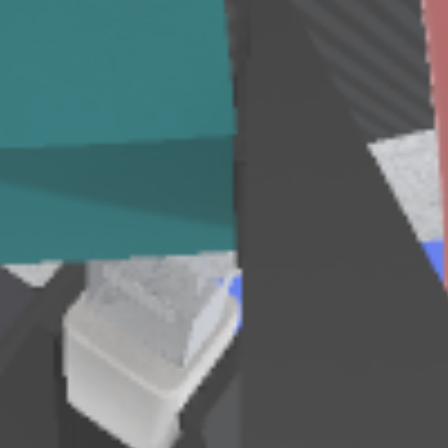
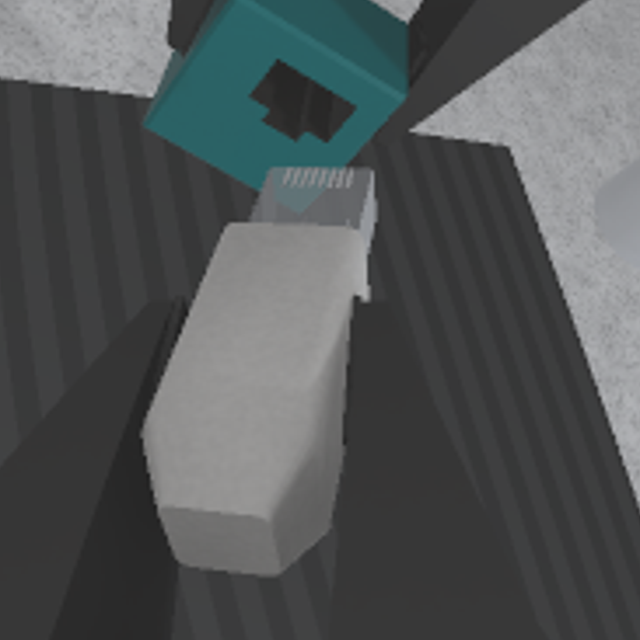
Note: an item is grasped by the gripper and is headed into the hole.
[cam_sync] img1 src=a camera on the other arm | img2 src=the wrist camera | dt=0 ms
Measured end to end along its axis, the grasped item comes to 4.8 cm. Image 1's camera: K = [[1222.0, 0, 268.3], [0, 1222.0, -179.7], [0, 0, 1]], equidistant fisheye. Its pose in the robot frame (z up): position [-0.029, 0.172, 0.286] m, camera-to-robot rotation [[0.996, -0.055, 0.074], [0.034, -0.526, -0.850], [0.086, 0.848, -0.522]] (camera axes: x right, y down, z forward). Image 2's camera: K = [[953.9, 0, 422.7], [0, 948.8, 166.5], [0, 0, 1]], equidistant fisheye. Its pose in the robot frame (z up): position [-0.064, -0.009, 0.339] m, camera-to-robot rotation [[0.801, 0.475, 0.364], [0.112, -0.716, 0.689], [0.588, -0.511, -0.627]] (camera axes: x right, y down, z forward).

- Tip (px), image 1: [161, 257]
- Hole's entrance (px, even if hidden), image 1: [98, 168]
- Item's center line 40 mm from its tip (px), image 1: [142, 384]
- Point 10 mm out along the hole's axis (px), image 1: [110, 219]
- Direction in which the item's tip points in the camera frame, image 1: [0.13, -0.68, -0.72]
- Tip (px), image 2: [324, 190]
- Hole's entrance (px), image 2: [302, 102]
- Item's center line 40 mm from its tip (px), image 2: [242, 465]
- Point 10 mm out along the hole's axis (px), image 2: [294, 148]
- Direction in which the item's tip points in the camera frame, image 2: [0.09, -0.54, 0.84]
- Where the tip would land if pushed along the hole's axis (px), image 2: [334, 111]
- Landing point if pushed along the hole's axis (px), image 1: [149, 180]

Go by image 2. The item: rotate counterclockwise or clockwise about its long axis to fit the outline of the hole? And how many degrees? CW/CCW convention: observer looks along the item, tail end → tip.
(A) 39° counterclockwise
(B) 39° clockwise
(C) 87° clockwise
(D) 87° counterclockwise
B

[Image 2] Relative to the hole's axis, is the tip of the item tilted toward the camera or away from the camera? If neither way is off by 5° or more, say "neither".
neither

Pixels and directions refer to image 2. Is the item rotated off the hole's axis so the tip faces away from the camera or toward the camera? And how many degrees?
Away, 3°

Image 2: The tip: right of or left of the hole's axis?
Right

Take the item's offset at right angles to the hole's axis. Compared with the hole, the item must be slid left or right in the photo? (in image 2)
Left

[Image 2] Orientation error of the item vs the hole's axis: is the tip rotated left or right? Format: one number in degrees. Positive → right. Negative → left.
6

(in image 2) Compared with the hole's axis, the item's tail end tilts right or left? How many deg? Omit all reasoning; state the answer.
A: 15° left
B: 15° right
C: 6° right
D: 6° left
D
